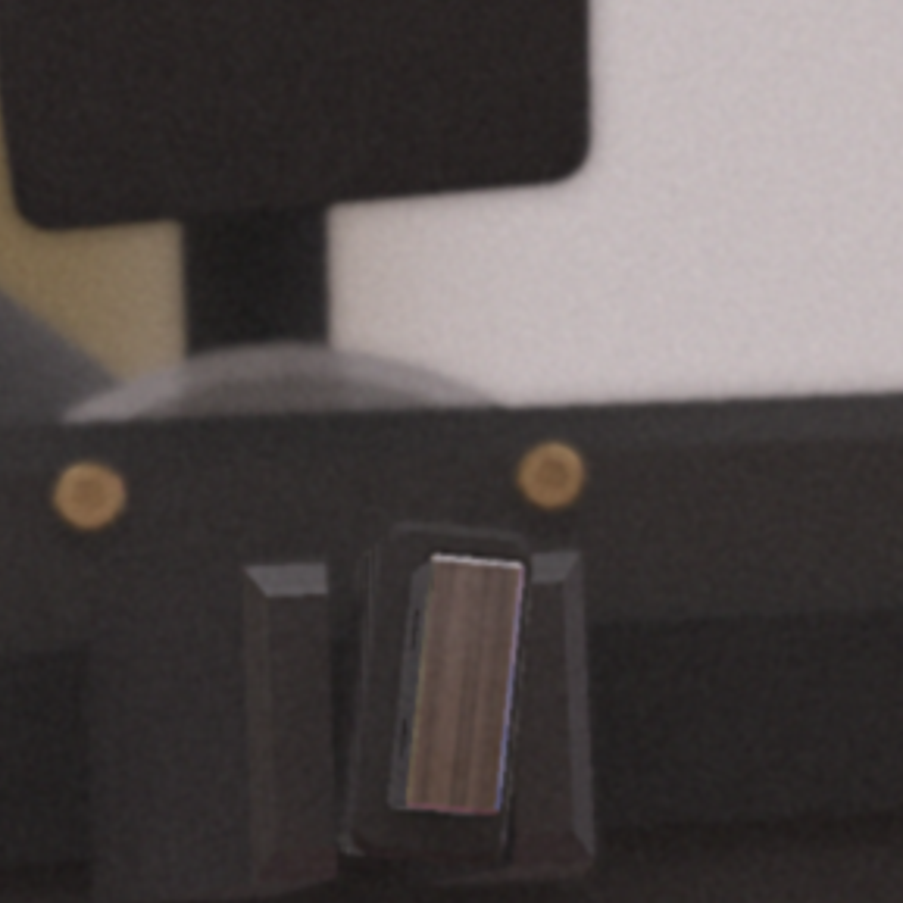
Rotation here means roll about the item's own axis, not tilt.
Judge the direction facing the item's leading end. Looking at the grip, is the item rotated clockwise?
yes
